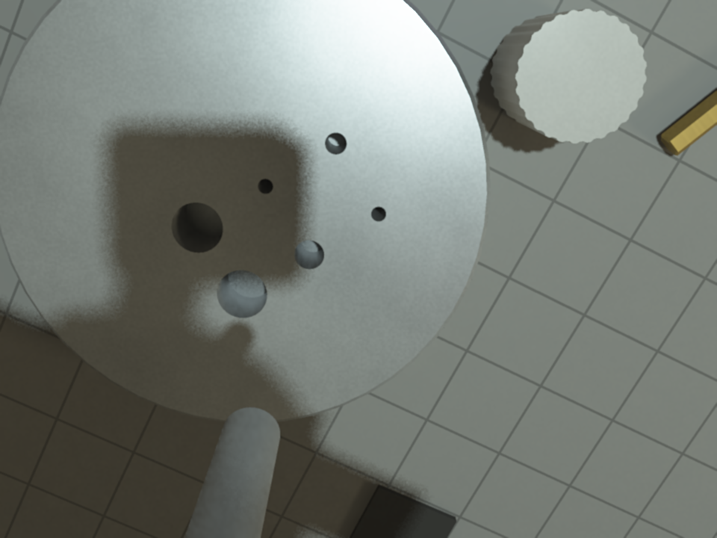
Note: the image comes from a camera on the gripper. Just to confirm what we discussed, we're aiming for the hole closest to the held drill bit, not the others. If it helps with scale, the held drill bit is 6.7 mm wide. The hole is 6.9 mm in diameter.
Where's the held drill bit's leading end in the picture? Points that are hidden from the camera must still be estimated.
[252, 430]
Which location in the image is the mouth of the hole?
[309, 254]
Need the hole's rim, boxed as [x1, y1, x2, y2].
[294, 240, 324, 269]
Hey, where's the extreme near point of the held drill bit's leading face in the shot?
[257, 410]
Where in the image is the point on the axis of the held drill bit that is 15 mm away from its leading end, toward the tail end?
[232, 503]
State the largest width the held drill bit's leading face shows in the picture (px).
46 px
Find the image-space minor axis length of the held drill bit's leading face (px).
41 px
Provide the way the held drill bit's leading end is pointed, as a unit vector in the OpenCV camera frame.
[0.00, -0.28, 0.96]
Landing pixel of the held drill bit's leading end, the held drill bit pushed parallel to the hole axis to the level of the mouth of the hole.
[305, 243]
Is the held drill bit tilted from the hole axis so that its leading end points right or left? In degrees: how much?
0 degrees
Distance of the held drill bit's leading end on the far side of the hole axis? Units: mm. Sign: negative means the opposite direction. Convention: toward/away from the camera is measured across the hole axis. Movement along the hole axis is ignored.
-2.5
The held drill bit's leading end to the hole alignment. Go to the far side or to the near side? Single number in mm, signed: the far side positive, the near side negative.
2.5
